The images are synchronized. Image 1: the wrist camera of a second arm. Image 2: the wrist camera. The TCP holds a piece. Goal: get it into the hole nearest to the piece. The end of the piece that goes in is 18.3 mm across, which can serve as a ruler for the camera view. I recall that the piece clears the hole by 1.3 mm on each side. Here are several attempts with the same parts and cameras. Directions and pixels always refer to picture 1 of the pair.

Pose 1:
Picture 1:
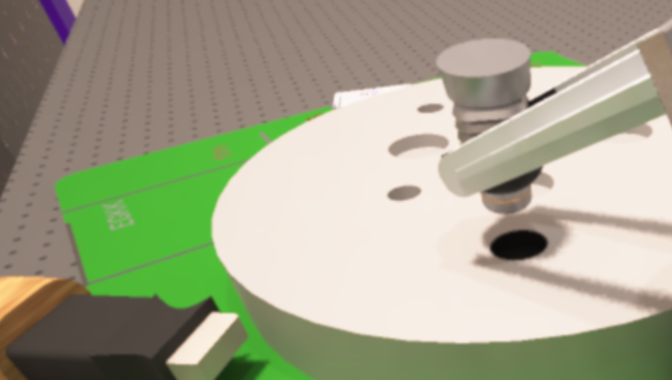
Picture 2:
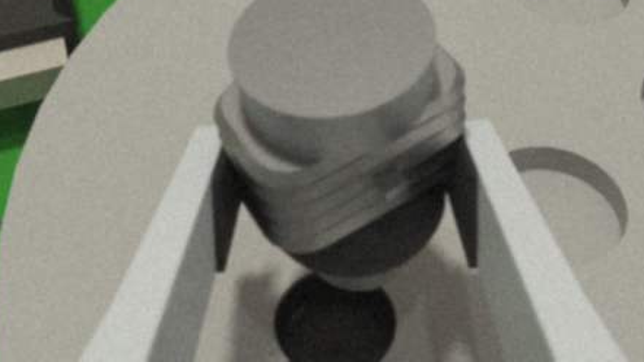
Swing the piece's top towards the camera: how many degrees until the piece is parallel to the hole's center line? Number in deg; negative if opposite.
-4.9
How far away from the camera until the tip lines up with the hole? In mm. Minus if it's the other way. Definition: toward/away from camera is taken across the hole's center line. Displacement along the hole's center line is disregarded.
-7.1
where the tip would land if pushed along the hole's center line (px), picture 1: [512, 235]

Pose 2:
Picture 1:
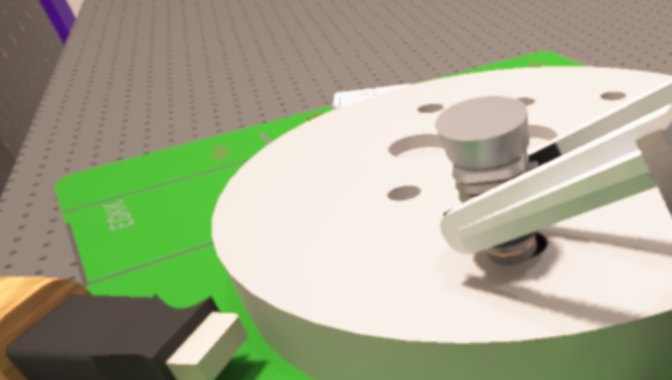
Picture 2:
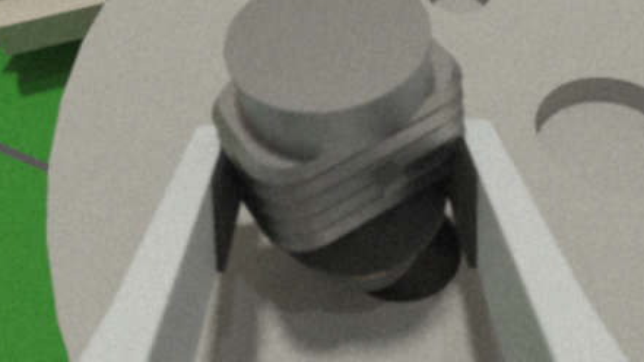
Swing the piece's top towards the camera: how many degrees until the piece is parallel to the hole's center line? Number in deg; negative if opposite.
-4.8
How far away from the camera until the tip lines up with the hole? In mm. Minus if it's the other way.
5.2
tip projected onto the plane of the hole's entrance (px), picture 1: [512, 252]

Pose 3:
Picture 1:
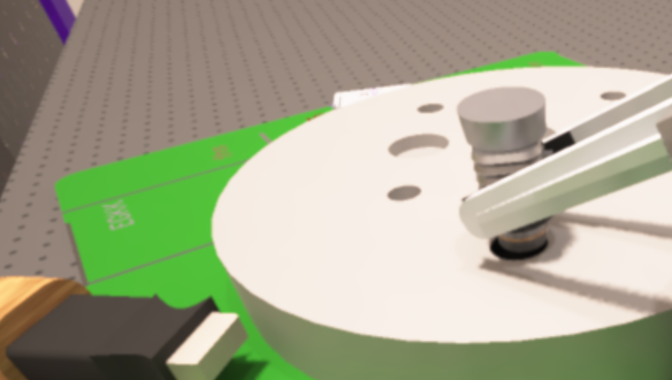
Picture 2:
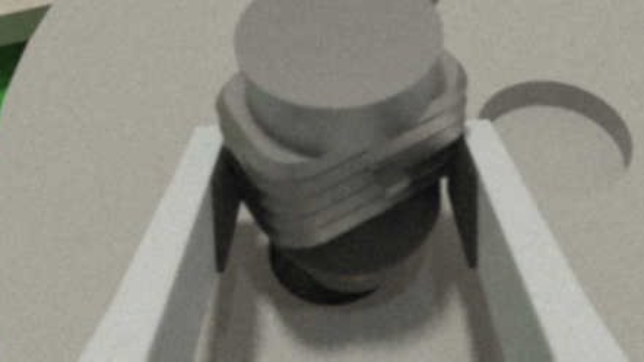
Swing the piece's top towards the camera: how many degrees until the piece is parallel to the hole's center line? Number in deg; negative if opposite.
-1.7
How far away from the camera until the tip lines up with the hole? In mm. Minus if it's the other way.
-3.0
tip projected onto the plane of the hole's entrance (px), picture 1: [523, 239]

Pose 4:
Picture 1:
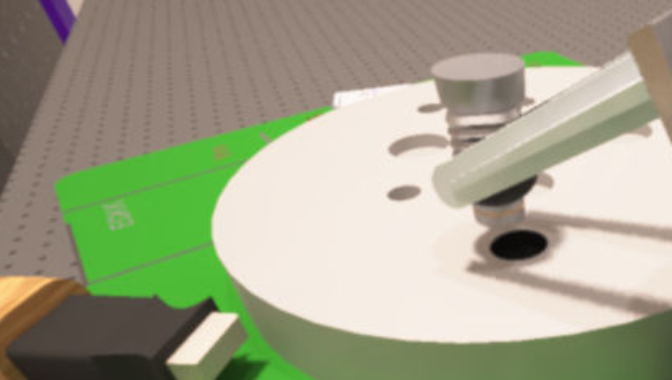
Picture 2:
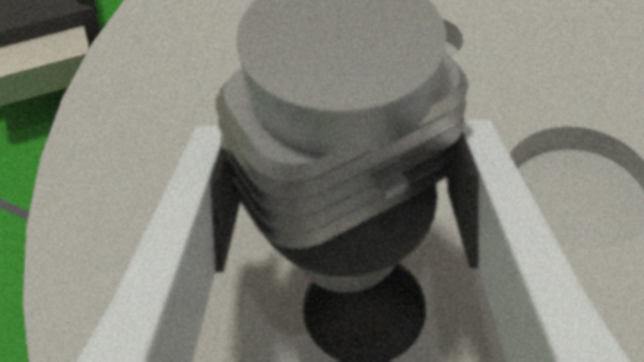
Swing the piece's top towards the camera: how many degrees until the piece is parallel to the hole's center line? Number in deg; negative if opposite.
1.7
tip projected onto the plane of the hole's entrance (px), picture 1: [505, 245]

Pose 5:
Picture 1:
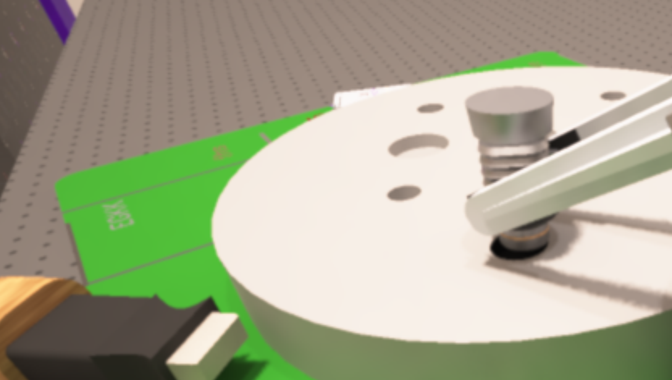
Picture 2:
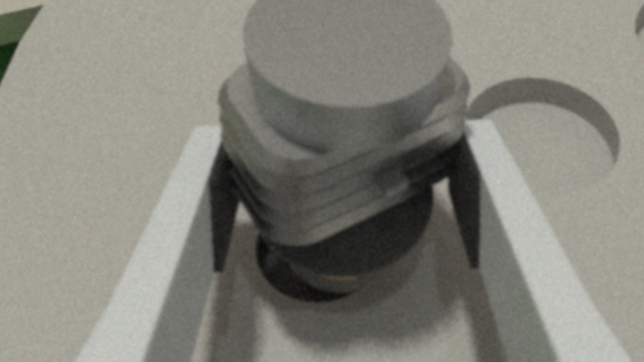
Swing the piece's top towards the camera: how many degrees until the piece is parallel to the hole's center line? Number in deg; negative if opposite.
2.4
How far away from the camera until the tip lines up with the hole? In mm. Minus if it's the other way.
-2.4
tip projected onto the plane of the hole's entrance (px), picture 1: [525, 240]
